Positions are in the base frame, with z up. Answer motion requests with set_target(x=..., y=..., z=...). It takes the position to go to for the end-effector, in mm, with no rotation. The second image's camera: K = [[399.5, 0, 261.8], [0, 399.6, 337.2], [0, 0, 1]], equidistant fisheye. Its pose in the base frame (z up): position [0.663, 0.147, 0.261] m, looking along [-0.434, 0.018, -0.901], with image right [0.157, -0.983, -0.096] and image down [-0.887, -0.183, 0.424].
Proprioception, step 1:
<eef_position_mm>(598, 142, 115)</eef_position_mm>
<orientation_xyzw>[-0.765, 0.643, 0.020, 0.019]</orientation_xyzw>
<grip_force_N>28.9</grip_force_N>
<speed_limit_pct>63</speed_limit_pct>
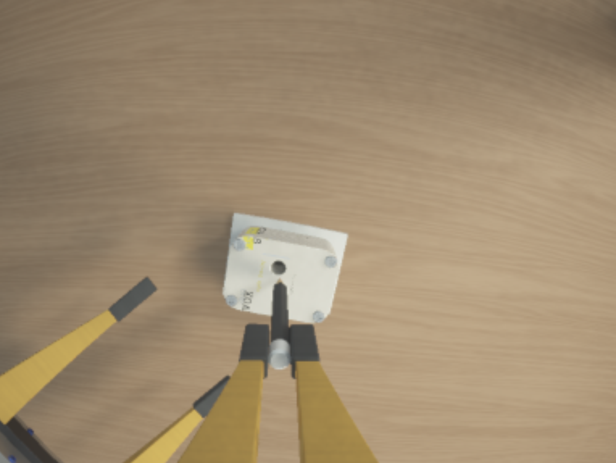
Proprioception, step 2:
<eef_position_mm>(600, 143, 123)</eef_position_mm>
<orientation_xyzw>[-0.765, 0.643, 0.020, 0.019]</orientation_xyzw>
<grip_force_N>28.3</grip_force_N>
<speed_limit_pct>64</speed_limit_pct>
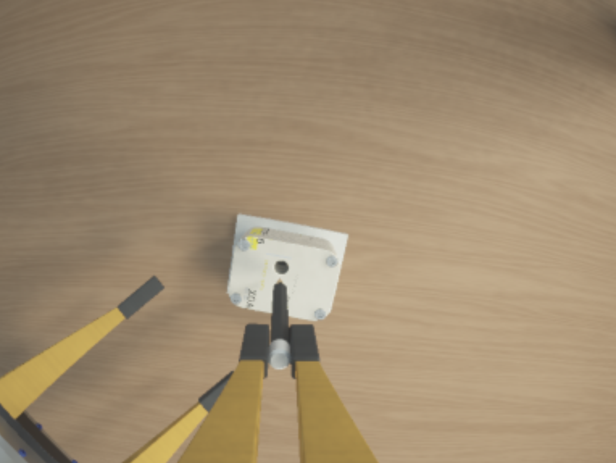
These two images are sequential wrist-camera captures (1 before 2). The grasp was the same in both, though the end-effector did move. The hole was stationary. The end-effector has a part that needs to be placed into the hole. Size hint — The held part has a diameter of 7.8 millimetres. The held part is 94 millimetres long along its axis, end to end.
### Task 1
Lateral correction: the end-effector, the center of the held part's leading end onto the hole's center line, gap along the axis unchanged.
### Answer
set_target(x=604, y=143, z=123)
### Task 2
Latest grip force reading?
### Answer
28.3 N
